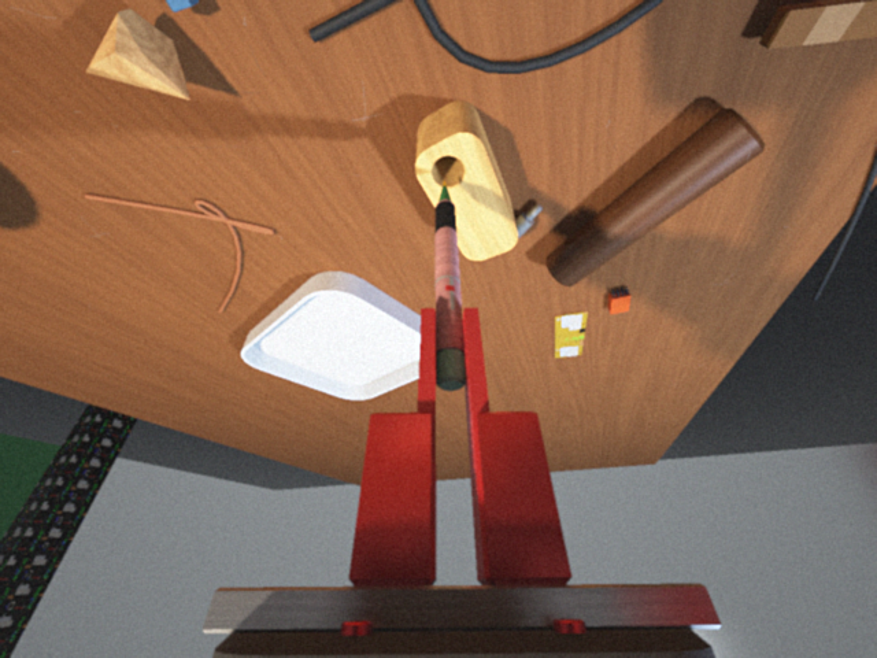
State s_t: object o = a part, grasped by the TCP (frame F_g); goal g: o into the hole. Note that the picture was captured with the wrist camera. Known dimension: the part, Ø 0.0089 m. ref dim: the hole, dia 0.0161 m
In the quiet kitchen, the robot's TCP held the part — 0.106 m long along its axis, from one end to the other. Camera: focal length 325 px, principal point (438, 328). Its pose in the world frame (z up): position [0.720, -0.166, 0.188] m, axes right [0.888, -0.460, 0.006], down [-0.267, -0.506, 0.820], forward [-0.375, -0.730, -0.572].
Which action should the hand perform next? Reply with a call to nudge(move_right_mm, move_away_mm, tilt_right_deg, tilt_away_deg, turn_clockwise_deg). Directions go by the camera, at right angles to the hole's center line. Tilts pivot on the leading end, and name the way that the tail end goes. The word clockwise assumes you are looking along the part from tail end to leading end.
nudge(1.8, 0.2, 0, 0, 0)
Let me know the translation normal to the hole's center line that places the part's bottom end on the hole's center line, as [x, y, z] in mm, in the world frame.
[1.6, -0.9, 0.0]
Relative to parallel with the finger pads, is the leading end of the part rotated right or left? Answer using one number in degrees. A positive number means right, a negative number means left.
0
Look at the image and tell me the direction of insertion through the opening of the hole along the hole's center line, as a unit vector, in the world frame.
[0.00, 0.00, -1.00]
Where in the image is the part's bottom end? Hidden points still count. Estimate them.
(444, 182)
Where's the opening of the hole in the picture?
(447, 172)
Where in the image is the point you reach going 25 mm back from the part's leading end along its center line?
(445, 214)
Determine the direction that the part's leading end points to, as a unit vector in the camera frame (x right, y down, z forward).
[-0.01, -0.82, 0.58]
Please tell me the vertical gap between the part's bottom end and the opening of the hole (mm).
8
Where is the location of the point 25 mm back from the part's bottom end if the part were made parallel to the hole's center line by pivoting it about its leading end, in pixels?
(445, 214)
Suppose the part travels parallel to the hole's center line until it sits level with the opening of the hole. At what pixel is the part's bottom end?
(444, 172)
